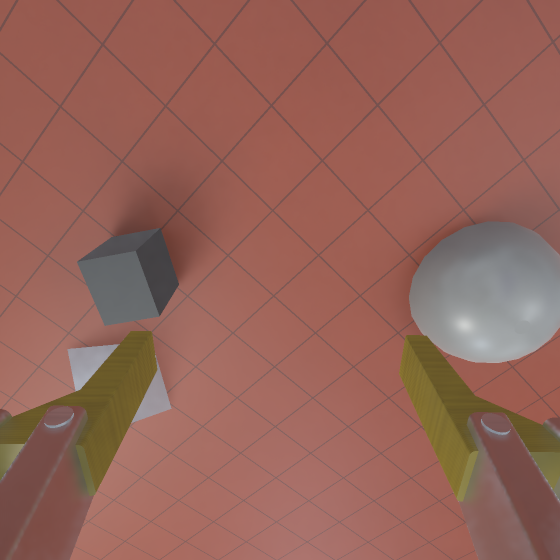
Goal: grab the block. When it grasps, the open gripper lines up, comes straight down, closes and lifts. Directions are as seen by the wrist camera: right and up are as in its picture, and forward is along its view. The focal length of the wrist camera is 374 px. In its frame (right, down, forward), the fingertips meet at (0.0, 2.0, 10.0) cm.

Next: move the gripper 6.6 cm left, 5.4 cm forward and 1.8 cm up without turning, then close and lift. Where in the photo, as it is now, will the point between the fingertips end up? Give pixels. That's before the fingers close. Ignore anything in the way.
(119, 283)

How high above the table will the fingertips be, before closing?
2.9 cm

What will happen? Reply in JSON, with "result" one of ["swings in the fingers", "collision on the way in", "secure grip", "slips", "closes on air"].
{"result": "secure grip"}

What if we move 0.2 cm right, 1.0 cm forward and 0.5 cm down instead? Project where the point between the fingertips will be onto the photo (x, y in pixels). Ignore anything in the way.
(285, 363)

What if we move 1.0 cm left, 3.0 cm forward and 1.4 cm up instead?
(249, 295)
